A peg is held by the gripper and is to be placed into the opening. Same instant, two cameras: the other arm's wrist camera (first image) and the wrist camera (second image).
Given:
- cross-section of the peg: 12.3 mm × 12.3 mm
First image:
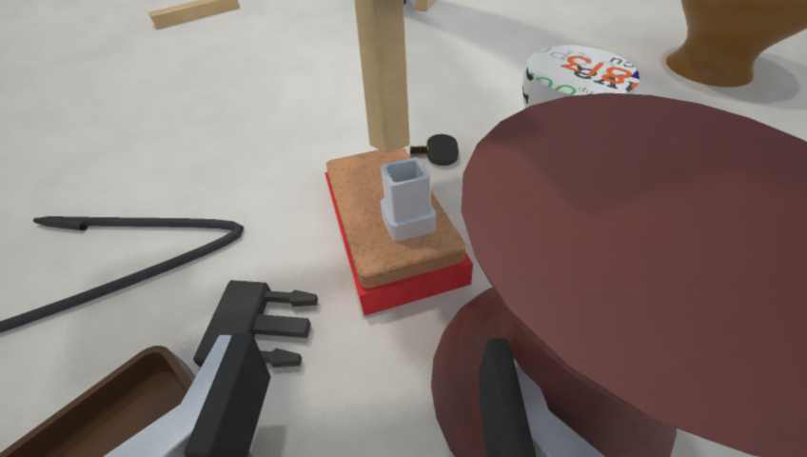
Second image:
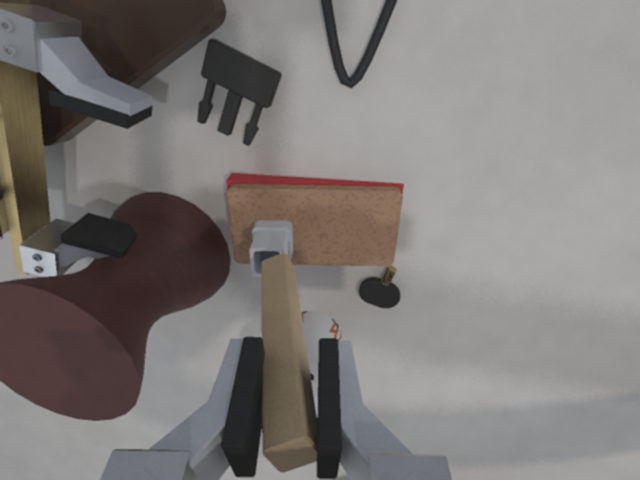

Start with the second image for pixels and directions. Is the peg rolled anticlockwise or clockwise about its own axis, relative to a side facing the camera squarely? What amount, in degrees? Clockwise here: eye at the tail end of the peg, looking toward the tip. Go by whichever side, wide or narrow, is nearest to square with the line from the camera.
anticlockwise, 19 degrees

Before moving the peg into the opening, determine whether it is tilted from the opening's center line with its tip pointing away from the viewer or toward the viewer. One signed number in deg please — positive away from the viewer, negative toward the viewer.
-1

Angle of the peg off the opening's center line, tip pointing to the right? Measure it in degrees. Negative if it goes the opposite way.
-9

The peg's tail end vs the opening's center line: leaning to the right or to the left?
right

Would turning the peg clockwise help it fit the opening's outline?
Yes.

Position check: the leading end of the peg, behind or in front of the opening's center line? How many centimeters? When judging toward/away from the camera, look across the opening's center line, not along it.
in front, 0.51 cm

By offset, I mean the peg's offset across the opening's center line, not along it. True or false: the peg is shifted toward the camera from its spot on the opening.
True

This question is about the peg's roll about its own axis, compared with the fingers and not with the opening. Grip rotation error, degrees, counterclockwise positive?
+20°

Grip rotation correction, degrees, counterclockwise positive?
-20°

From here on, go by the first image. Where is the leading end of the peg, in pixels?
(389, 145)

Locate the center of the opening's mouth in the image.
(404, 170)

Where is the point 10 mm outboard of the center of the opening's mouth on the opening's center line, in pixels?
(403, 148)

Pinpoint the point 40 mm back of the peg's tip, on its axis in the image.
(380, 28)

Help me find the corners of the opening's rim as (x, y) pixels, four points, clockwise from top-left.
(385, 166), (414, 159), (425, 175), (394, 182)

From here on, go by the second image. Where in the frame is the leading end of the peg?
(278, 266)

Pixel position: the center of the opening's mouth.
(267, 262)

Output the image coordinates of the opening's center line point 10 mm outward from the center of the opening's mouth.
(264, 274)

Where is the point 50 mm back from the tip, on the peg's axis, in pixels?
(285, 355)

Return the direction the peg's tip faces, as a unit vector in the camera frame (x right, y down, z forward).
[-0.15, -0.51, 0.85]

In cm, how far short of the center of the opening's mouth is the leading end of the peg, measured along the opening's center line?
0.88 cm

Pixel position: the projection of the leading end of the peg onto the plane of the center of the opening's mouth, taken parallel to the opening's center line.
(280, 256)

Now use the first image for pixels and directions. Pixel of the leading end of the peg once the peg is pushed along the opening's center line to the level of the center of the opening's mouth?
(391, 164)

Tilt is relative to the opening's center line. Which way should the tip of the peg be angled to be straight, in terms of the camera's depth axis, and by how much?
Away from the camera, 9°

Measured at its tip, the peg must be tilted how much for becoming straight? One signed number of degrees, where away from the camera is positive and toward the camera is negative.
+9°
